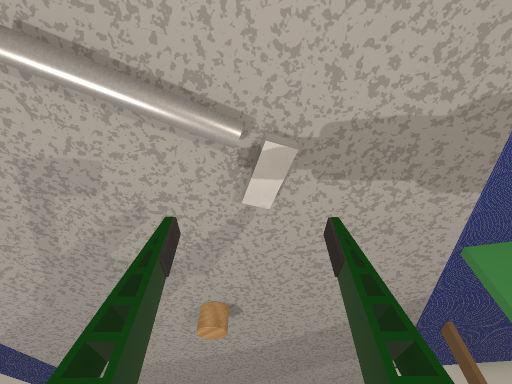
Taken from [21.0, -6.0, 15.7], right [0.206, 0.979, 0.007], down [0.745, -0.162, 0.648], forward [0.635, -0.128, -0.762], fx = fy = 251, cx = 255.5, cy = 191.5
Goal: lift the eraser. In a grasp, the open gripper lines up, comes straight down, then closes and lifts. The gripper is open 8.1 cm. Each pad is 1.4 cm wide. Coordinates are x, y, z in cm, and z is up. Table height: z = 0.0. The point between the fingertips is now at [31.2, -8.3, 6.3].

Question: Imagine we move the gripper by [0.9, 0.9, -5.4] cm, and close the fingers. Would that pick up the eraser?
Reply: Yes
